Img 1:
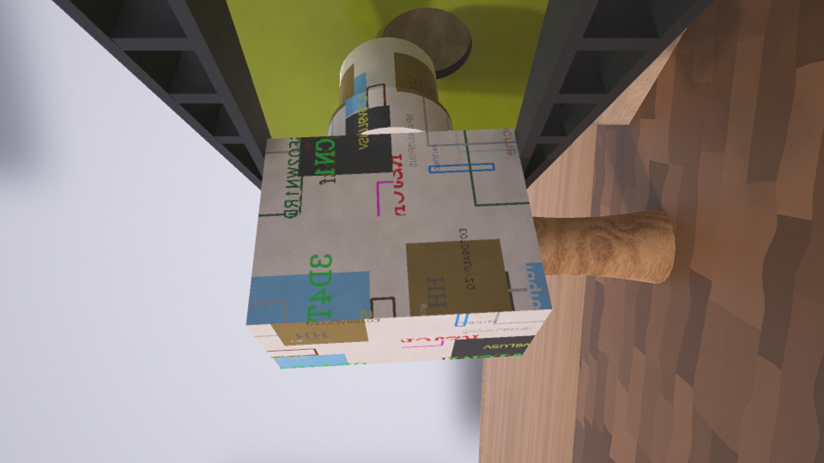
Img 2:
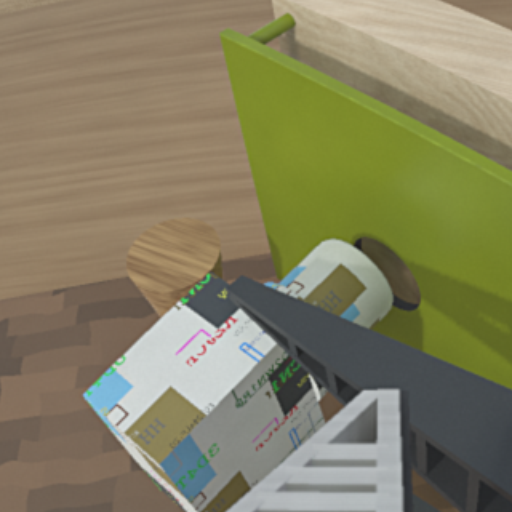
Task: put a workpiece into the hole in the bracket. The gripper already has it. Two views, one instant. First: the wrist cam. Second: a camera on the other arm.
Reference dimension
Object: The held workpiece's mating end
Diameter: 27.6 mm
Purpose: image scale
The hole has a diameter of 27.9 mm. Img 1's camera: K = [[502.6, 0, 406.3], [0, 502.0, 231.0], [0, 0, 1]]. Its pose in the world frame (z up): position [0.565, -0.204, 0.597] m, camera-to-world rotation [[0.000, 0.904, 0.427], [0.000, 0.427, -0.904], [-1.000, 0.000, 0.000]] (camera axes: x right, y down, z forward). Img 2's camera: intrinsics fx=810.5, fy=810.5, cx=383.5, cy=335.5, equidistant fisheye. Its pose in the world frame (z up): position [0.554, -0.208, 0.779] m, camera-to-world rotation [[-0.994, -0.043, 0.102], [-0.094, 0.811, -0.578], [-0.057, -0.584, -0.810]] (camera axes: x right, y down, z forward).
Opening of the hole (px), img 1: [425, 47]
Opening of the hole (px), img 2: [386, 274]
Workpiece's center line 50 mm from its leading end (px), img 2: [237, 397]
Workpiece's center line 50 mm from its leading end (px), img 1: [395, 220]
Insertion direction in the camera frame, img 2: [0.67, -0.62, 0.40]
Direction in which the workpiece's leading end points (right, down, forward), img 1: [-0.06, -0.86, 0.51]
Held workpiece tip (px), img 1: [387, 75]
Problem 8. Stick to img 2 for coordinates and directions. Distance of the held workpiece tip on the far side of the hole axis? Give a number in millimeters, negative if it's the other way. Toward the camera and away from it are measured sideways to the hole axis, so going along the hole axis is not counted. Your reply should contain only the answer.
-9.8
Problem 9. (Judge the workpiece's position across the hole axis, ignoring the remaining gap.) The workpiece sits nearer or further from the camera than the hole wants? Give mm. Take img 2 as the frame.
Nearer, 9.8 mm.
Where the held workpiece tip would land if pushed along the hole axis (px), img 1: [388, 46]
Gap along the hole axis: 11.9 mm
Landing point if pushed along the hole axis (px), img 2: [385, 250]
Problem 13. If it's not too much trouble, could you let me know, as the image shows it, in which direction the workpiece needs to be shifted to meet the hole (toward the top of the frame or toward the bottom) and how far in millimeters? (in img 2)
Toward the bottom of the frame, 5.6 mm
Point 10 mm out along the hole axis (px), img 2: [363, 294]
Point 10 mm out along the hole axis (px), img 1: [426, 71]
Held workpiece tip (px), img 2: [357, 274]
